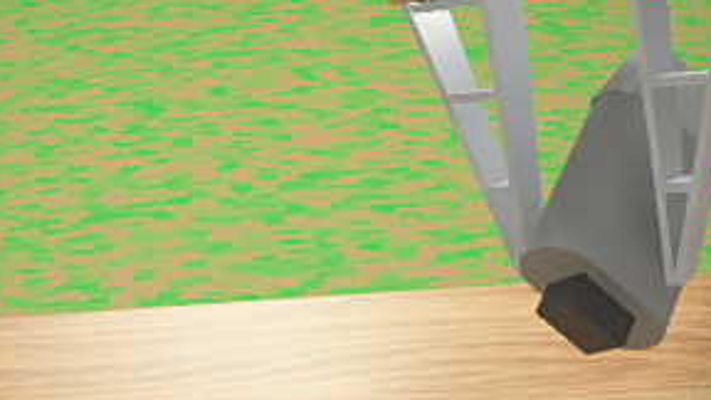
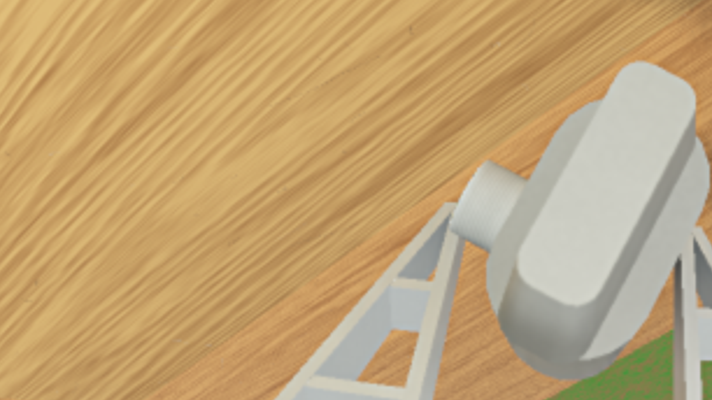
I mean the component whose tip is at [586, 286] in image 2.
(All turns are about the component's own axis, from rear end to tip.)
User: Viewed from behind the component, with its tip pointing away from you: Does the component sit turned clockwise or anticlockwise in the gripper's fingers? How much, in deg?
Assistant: Clockwise, 22.6°

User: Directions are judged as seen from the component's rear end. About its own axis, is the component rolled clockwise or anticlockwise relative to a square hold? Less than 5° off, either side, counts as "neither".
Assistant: Clockwise

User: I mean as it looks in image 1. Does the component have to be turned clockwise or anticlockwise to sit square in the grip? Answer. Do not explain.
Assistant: Clockwise

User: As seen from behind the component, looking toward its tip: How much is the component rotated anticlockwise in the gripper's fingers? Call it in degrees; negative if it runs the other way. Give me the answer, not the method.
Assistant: -22.6
